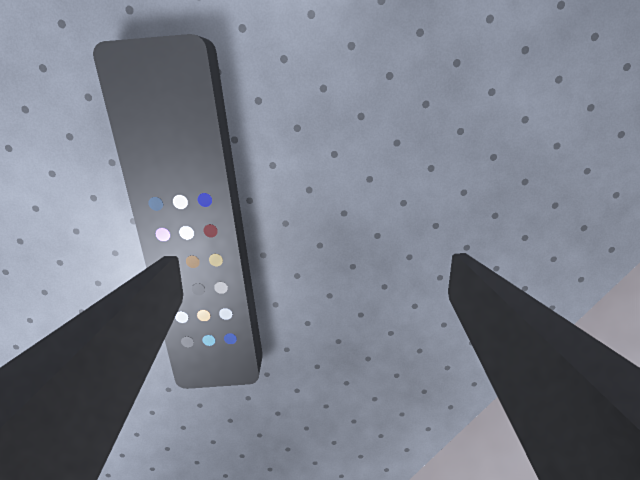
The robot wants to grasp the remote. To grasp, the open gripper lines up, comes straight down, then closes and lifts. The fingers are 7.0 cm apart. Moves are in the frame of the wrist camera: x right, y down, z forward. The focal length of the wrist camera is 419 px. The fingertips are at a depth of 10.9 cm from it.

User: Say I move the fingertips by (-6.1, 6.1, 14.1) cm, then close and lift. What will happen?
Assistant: It's held firmly, and lifts cleanly.
